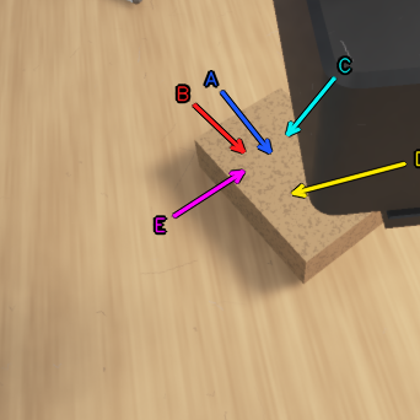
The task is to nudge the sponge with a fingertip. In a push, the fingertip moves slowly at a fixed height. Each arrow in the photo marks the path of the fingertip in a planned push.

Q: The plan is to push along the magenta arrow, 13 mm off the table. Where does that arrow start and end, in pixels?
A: From (174, 215) to (242, 172)

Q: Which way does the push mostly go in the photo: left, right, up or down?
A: right

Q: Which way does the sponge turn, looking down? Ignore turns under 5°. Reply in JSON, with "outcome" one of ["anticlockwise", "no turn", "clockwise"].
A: {"outcome": "clockwise"}
